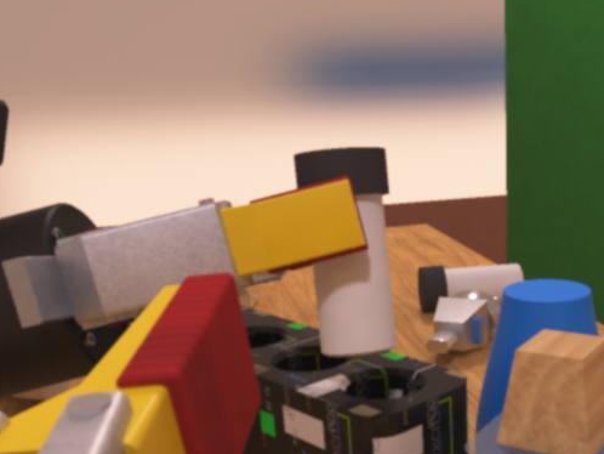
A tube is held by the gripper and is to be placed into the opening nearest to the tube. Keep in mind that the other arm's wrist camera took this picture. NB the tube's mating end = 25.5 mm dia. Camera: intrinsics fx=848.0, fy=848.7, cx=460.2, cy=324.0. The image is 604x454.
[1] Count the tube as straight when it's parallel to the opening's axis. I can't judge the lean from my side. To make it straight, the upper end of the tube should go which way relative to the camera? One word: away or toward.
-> toward
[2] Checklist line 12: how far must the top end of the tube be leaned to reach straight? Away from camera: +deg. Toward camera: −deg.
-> -11°
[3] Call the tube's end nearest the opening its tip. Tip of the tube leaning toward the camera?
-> Yes
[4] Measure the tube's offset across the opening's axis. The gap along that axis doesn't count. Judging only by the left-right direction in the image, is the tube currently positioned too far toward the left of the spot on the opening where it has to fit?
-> Yes
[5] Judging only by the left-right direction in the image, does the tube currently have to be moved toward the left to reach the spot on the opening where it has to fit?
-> No
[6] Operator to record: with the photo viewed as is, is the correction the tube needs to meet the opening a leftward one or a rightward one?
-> Rightward
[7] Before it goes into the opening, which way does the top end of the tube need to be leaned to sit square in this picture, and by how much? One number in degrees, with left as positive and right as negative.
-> -2°
